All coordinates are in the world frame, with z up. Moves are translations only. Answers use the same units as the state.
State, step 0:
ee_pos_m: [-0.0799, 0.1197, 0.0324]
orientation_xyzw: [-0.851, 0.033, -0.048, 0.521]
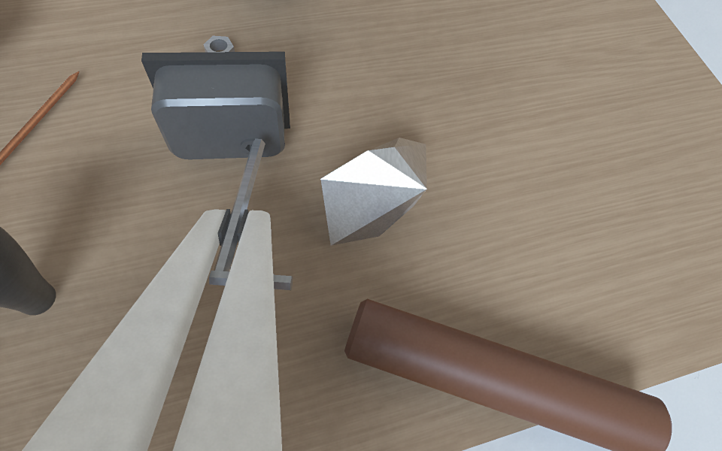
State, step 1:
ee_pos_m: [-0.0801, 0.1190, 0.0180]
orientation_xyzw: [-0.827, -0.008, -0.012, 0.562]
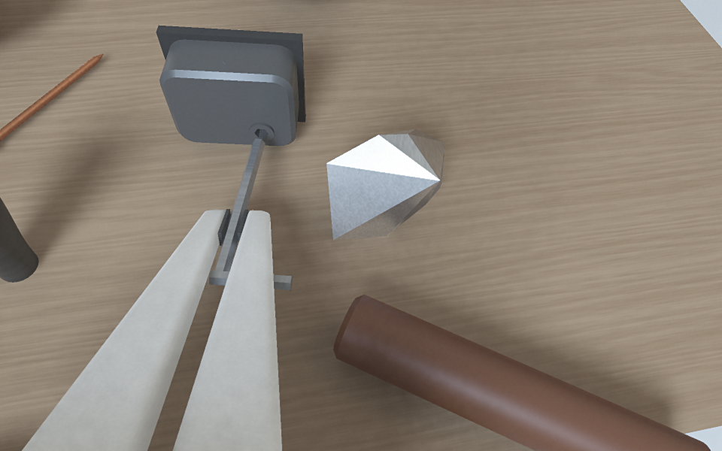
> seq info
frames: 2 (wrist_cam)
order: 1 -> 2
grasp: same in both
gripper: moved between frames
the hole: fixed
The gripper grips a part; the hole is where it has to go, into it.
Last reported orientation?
[-0.827, -0.008, -0.012, 0.562]

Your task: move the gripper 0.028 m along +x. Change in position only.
[0.0280, 0.0000, 0.0000]

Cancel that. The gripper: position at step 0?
[-0.0799, 0.1197, 0.0324]
